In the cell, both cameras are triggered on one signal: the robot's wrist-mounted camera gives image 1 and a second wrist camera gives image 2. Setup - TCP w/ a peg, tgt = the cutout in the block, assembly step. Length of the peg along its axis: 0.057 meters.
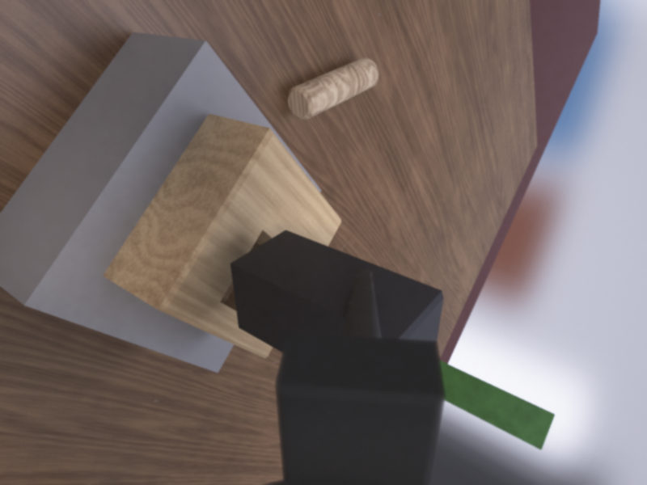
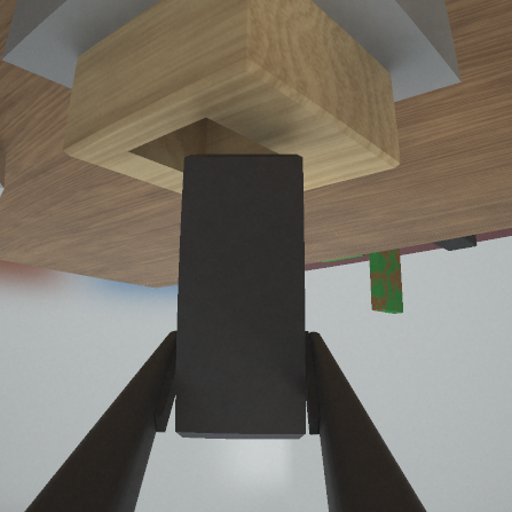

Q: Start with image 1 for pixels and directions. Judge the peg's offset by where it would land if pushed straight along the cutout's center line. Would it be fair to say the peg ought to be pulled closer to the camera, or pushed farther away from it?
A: pushed
